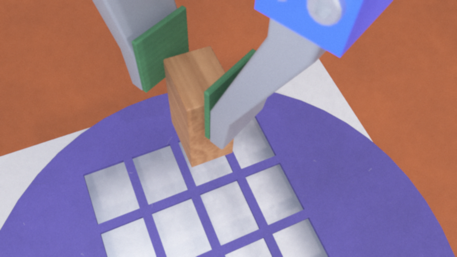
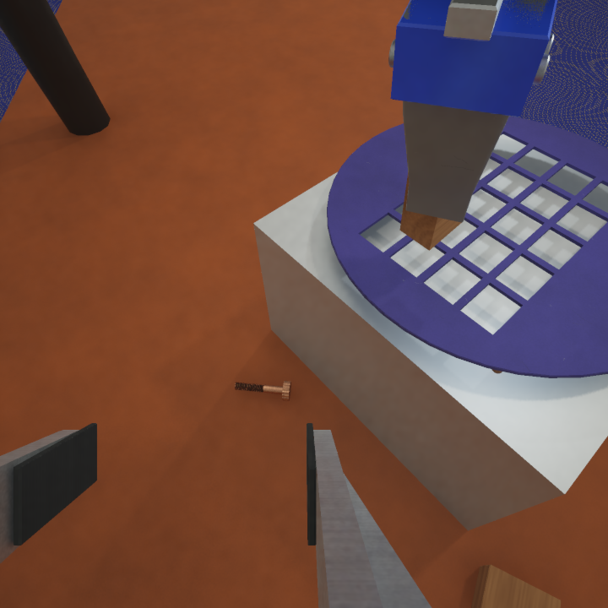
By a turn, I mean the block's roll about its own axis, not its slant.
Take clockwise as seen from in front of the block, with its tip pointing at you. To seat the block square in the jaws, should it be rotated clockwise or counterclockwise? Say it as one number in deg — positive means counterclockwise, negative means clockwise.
-27

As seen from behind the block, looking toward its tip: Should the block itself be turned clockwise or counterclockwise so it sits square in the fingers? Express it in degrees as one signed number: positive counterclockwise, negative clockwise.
27

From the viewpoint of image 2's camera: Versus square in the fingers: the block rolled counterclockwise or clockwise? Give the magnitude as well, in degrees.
Clockwise, 27°
